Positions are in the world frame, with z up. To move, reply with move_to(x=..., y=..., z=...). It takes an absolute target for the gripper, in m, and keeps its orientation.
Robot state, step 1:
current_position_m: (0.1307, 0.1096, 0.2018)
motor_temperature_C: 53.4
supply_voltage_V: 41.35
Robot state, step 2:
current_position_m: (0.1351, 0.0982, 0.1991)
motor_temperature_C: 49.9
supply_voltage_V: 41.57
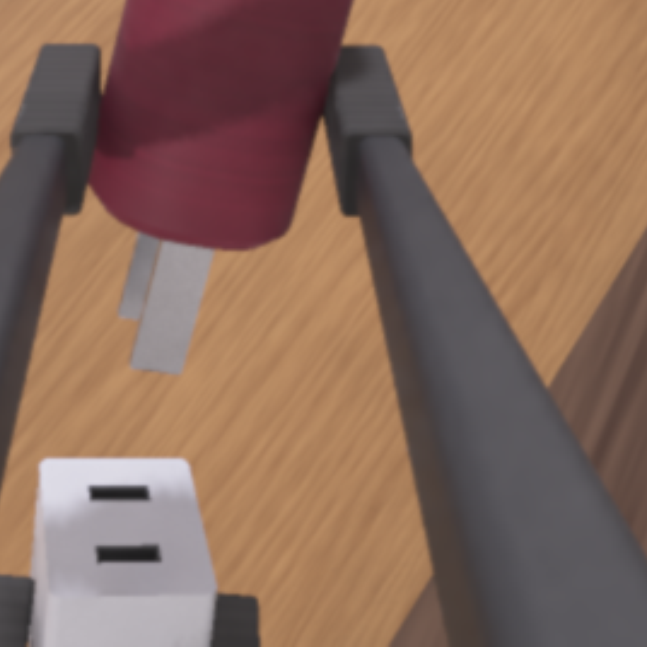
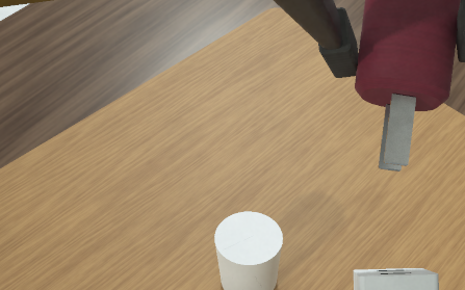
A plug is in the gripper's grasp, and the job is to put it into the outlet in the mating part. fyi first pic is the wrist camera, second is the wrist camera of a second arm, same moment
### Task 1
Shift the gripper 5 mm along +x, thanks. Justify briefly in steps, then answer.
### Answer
Now at (0.1351, 0.0982, 0.1991)
Move by (0.0050, 0.0000, 0.0000)
x: 0.1351 + 0.0050 = 0.1401
y: 0.0982 + 0.0000 = 0.0982
z: 0.1991 + 0.0000 = 0.1991
Final answer: move_to(x=0.1401, y=0.0982, z=0.1991)
